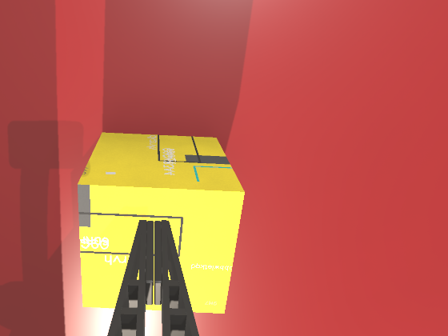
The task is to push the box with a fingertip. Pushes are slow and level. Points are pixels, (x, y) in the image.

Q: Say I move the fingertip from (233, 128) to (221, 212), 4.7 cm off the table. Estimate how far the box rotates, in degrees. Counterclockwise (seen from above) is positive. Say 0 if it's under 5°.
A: -31
